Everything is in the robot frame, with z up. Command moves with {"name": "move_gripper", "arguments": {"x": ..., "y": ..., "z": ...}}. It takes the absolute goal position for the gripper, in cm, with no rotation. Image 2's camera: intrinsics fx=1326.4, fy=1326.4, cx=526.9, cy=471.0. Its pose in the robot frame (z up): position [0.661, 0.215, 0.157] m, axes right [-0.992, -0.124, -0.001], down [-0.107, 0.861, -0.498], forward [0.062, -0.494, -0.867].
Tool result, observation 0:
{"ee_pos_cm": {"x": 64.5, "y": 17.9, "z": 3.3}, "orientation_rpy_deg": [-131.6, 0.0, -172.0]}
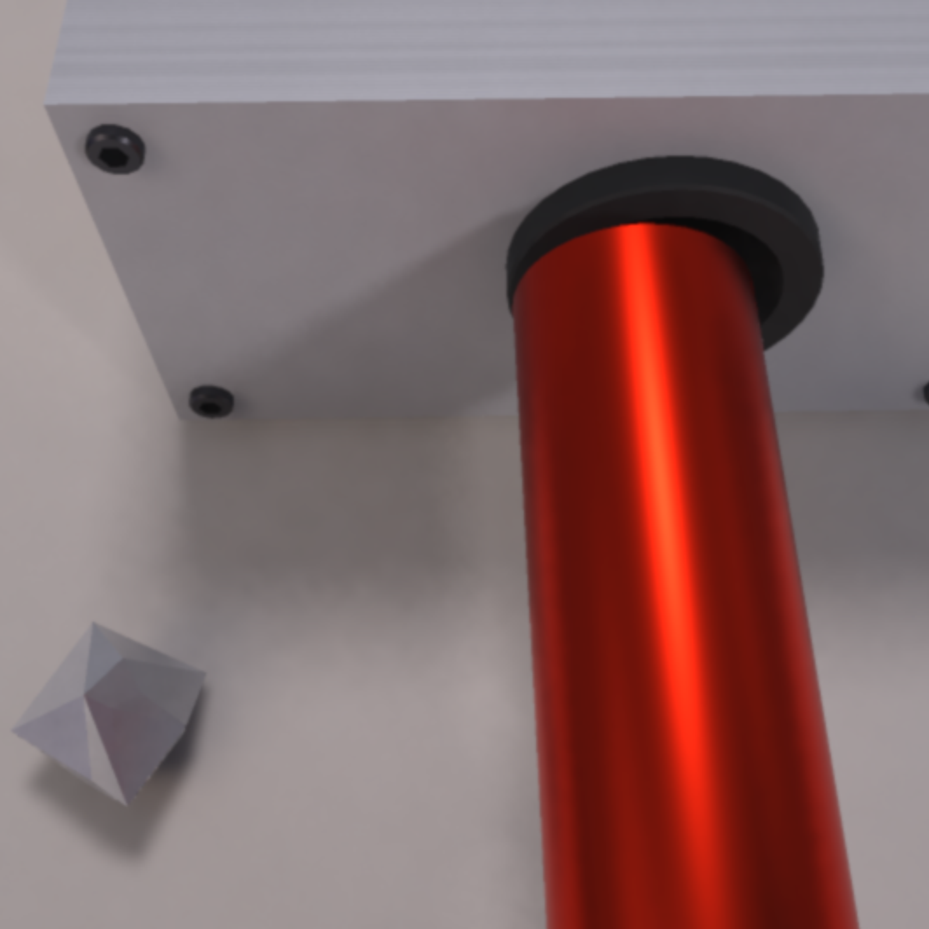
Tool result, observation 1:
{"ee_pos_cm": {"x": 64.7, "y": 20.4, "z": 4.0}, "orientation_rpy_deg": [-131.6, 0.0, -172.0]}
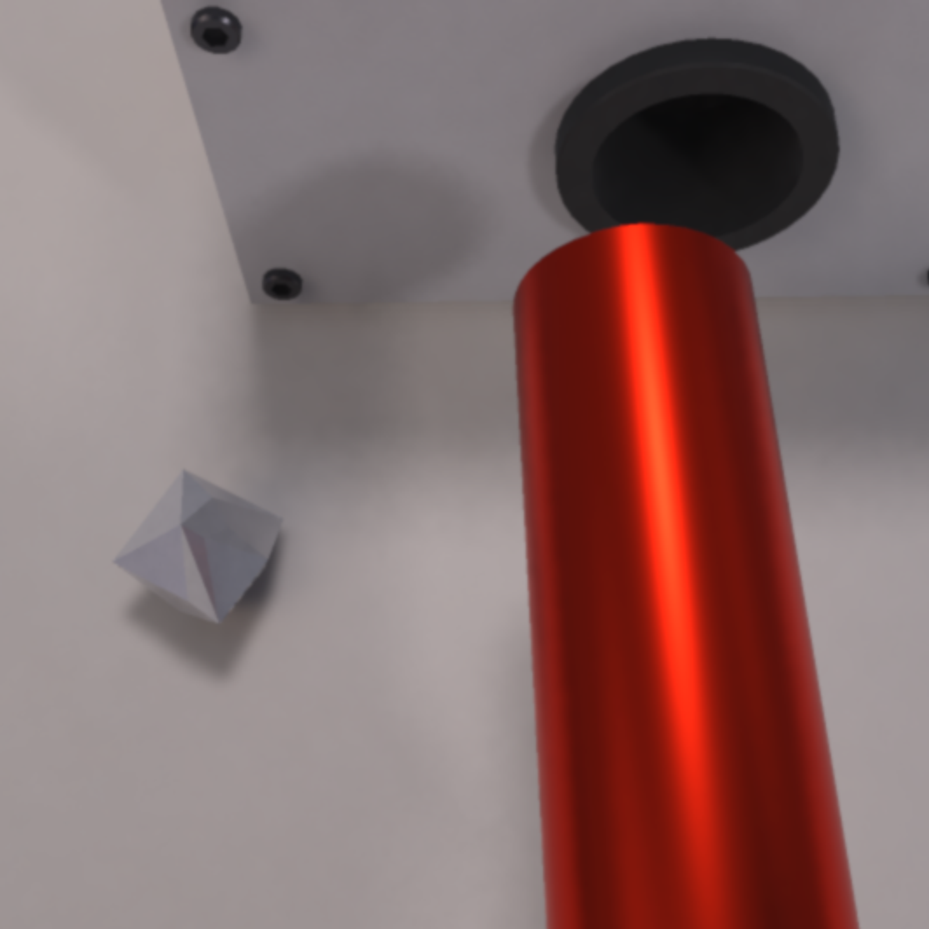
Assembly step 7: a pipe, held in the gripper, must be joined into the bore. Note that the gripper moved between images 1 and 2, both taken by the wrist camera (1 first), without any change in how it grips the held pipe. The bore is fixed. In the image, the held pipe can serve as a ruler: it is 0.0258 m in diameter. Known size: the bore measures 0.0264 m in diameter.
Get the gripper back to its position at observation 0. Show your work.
Now at {"x": 64.7, "y": 20.4, "z": 4.0}
Move by {"x": -0.2, "y": -2.5, "z": -0.7}
x: 64.7 - 0.2 = 64.5
y: 20.4 - 2.5 = 17.9
z: 4.0 - 0.7 = 3.3
Final answer: {"name": "move_gripper", "arguments": {"x": 64.5, "y": 17.9, "z": 3.3}}
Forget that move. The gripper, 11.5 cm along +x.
{"name": "move_gripper", "arguments": {"x": 76.2, "y": 20.4, "z": 4.0}}
